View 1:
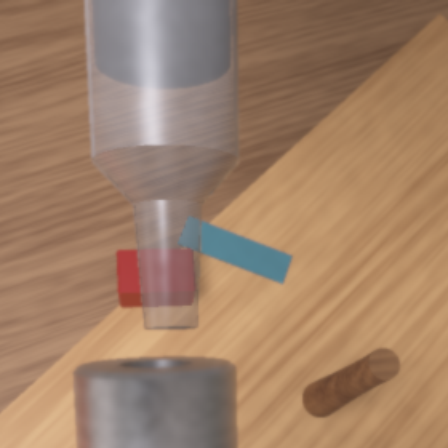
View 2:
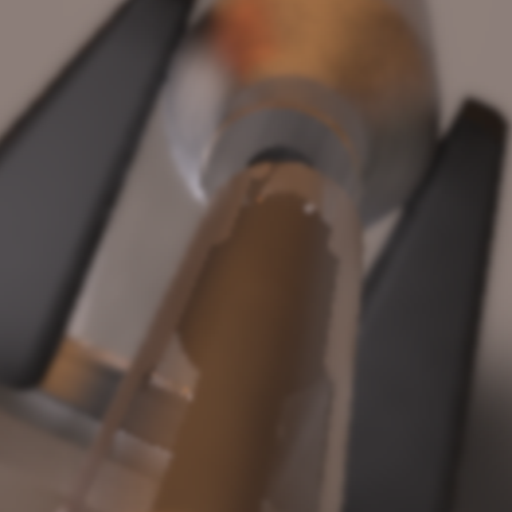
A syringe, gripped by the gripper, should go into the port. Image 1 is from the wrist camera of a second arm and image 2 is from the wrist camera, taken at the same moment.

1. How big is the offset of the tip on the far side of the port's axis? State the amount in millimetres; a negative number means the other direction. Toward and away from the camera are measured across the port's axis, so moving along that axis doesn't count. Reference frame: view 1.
0.6
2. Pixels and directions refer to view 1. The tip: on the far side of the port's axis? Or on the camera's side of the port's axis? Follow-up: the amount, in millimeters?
Far side, 0.6 mm
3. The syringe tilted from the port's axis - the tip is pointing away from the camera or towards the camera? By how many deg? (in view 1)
Away, 1°
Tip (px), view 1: [171, 328]
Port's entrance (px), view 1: [155, 363]
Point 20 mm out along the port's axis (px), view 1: [146, 85]
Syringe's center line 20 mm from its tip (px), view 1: [163, 48]
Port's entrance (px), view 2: [279, 182]
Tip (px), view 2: [295, 189]
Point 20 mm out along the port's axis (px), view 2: [251, 270]
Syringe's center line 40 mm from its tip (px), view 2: [225, 443]
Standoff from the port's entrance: 2.6 mm
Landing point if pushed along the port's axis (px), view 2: [298, 179]
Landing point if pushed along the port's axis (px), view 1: [172, 362]
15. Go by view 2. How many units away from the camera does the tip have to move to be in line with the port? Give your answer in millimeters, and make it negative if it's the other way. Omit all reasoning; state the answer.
0.6
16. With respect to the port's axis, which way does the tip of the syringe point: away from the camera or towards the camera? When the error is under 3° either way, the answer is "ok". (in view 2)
ok
